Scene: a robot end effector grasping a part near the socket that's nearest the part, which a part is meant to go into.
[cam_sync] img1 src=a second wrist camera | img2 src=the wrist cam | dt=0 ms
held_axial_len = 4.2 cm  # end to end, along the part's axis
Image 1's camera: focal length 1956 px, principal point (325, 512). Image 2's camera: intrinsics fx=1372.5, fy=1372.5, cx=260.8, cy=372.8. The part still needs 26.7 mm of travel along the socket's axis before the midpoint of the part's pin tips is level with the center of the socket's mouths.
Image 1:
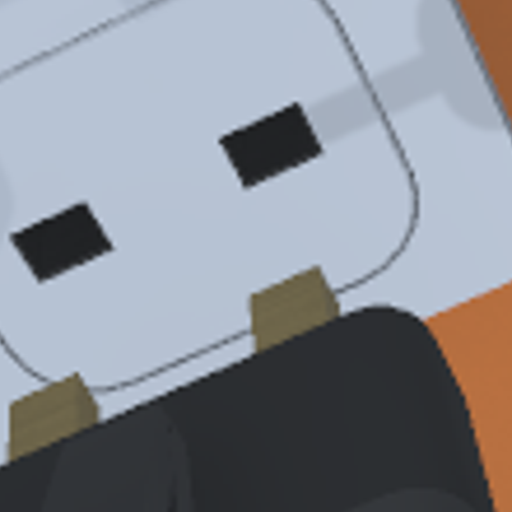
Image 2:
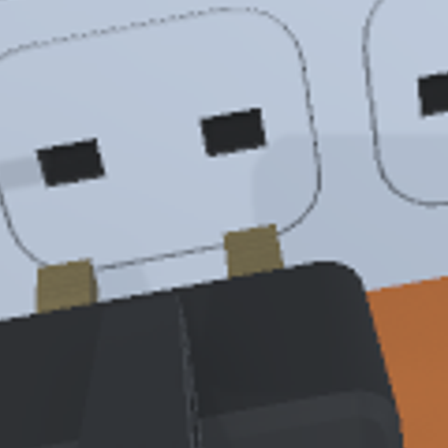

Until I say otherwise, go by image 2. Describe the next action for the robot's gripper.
It's lined up and straight, so guide it straight in.
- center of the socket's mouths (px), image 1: (165, 195)
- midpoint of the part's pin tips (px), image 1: (172, 349)
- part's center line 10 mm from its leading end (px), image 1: (176, 418)
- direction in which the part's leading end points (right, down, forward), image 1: [-0.09, -0.61, 0.79]
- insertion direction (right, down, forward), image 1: [-0.09, -0.61, 0.79]
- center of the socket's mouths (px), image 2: (152, 148)
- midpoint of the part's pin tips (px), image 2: (159, 257)
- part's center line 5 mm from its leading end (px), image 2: (161, 281)
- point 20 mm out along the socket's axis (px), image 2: (157, 227)
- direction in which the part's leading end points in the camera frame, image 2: [-0.09, -0.61, 0.79]
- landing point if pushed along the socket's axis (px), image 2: (152, 148)
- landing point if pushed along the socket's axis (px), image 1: (165, 194)
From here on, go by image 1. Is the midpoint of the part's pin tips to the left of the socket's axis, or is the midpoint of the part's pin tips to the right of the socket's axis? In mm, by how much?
0.0 mm
